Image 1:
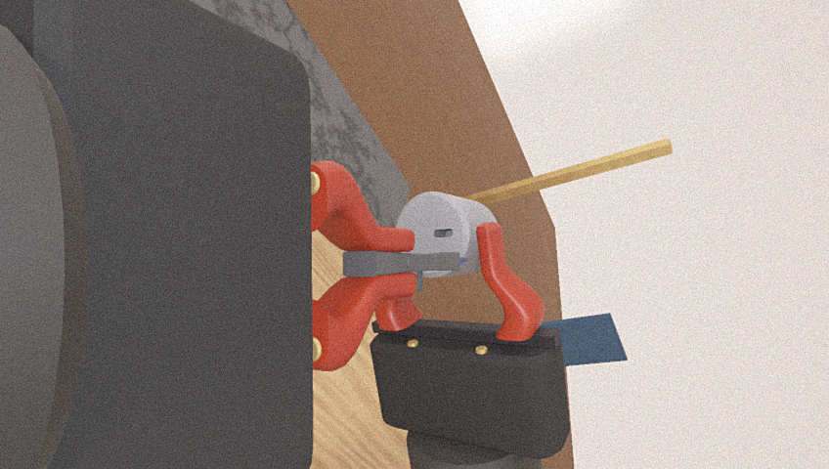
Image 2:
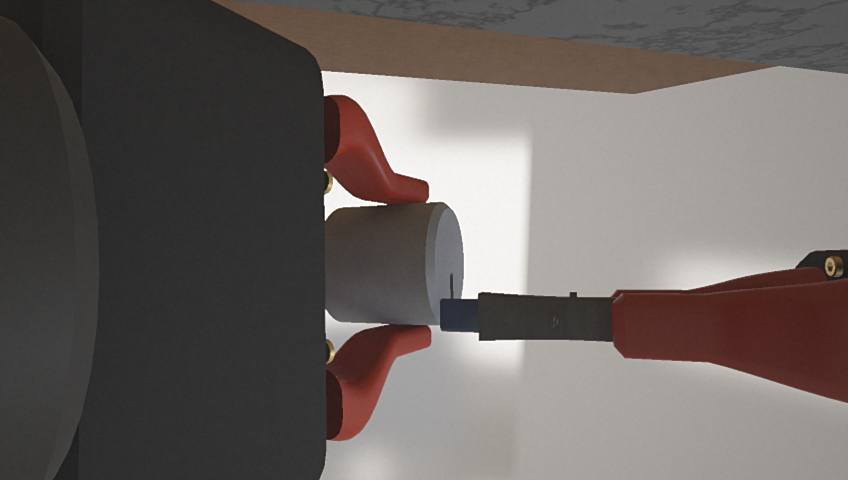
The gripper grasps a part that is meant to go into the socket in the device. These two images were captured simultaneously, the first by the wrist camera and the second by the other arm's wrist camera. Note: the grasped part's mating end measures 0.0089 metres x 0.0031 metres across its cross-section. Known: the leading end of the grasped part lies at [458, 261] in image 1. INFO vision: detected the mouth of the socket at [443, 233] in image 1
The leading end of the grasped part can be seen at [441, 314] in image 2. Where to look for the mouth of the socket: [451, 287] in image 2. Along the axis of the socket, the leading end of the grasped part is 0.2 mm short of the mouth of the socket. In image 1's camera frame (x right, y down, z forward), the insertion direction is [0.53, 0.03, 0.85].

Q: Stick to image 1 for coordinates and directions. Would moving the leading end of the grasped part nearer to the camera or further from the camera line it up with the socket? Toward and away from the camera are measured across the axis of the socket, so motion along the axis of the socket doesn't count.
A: further
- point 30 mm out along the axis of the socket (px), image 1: [402, 229]
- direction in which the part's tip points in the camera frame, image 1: [0.53, 0.02, 0.85]
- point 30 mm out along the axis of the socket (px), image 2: [557, 288]
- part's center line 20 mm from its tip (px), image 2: [516, 316]
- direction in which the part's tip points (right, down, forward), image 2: [-0.95, 0.02, 0.32]
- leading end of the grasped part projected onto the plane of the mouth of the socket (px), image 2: [440, 314]
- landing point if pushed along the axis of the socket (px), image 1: [458, 261]
